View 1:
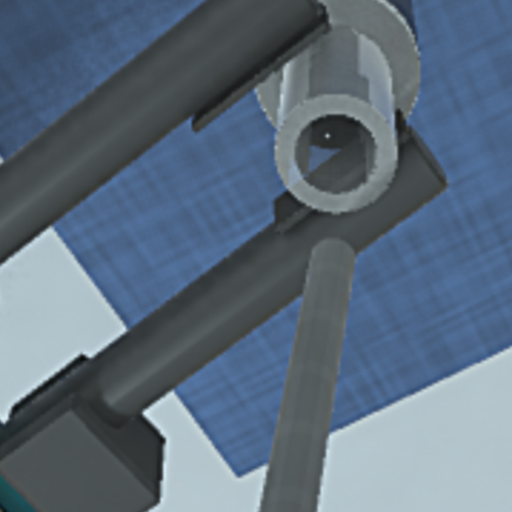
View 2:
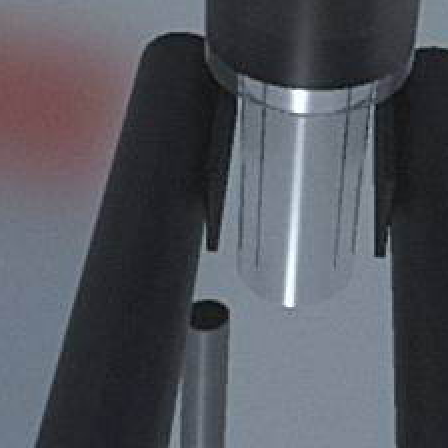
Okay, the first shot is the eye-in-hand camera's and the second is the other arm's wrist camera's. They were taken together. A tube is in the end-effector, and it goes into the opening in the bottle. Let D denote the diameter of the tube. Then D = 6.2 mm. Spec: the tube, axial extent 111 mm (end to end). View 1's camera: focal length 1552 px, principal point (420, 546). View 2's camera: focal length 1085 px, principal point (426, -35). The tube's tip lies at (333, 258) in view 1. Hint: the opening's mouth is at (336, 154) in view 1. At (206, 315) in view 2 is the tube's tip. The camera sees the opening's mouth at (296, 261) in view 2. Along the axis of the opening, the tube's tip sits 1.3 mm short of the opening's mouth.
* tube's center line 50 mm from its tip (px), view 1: (296, 463)
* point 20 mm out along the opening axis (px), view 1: (335, 210)
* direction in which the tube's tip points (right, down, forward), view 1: [0.04, -0.60, 0.80]
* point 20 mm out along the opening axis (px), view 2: (289, 362)
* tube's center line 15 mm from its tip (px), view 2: (203, 402)
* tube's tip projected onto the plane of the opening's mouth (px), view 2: (206, 308)
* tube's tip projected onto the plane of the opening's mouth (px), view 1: (333, 255)

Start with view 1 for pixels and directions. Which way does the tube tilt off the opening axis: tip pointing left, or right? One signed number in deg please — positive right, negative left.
4

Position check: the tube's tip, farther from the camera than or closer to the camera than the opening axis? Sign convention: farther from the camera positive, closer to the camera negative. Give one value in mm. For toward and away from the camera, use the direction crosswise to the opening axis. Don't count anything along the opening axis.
14.3

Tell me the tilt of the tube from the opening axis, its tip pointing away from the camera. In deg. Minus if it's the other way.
-4

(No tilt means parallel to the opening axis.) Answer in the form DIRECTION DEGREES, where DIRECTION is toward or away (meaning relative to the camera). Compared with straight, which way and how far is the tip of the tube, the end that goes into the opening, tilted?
toward 4

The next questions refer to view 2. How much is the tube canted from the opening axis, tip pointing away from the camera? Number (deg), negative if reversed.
6

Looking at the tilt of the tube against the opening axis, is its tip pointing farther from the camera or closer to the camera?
farther
